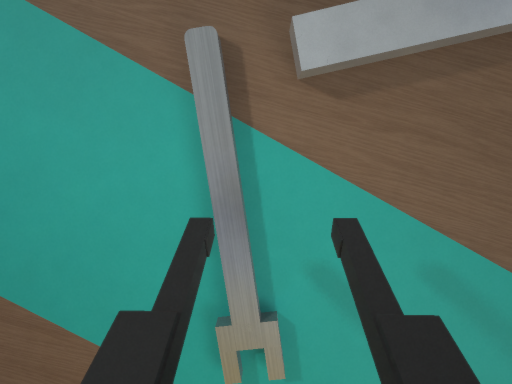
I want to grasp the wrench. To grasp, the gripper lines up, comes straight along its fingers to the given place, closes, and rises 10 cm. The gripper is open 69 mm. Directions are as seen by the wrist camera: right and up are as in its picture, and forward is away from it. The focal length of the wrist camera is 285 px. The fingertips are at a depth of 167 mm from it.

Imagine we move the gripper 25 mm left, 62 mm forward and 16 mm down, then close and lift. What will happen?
It's held firmly, and lifts cleanly.

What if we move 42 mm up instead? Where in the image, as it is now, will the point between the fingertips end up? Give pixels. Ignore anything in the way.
[272, 154]

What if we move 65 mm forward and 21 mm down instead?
[267, 242]

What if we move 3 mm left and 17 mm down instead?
[268, 256]

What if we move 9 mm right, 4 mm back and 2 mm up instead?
[288, 224]

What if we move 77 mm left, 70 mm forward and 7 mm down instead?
[174, 224]

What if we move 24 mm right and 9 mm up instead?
[313, 211]

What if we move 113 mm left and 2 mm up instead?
[79, 224]
